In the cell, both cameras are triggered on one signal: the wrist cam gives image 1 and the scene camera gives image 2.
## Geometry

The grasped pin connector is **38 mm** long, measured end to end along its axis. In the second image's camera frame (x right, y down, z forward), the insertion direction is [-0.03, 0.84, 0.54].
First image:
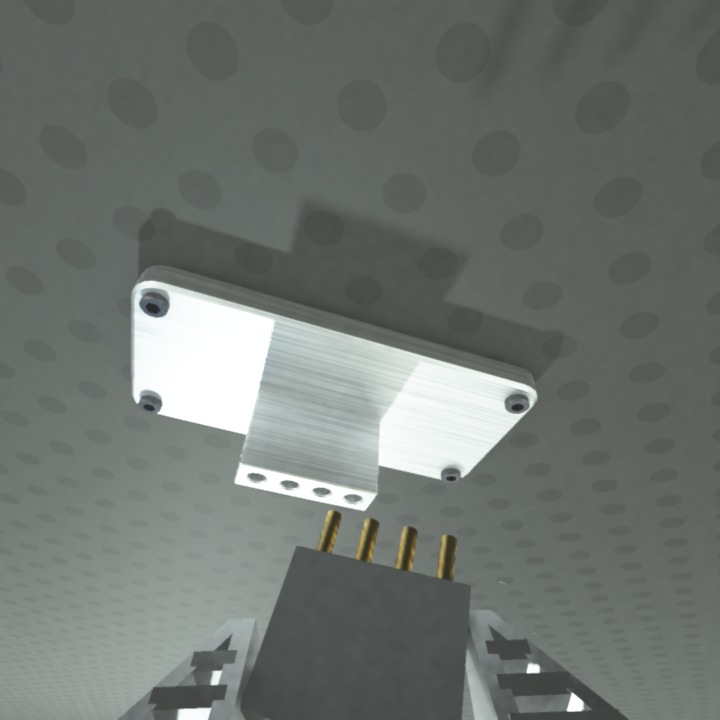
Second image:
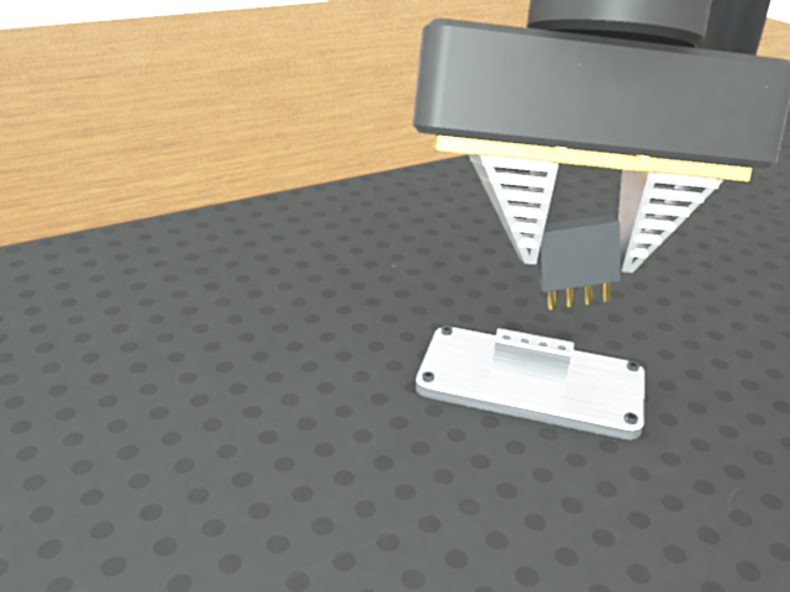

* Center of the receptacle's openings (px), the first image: (305, 489)
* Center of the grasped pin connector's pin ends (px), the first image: (390, 526)
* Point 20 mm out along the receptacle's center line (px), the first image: (293, 573)
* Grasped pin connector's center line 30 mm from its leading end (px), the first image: (356, 688)
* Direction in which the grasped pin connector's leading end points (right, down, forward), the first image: [0.23, -0.64, 0.74]
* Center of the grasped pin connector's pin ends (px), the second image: (579, 303)
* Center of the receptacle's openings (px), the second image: (534, 341)
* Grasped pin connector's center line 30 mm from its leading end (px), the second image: (577, 241)
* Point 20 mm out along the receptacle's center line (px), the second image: (540, 302)
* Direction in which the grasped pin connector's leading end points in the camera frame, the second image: [0.14, 0.88, 0.46]
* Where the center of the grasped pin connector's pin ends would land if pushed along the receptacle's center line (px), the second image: (574, 328)
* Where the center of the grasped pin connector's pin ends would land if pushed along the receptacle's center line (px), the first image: (392, 471)

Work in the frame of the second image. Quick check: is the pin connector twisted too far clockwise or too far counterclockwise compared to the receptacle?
counterclockwise

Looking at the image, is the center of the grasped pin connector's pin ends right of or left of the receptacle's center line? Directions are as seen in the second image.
Right

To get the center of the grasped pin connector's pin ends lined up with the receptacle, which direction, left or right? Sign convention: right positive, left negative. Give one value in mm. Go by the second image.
-16.1

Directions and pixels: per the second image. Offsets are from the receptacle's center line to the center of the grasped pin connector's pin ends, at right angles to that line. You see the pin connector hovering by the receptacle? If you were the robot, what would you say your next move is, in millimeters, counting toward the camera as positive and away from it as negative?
+15.9 mm

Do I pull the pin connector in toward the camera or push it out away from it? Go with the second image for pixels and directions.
Pull it in toward the camera, 15.9 mm.

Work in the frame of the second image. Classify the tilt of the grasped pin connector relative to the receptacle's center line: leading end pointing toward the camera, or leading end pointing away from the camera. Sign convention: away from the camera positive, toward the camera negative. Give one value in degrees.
-2

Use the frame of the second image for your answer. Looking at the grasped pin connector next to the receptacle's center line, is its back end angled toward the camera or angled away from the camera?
Away

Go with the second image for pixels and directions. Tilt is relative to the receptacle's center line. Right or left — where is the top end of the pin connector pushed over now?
It is pushed over to the left.

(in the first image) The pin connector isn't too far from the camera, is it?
No, it isn't.

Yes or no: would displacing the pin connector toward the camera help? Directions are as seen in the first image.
No
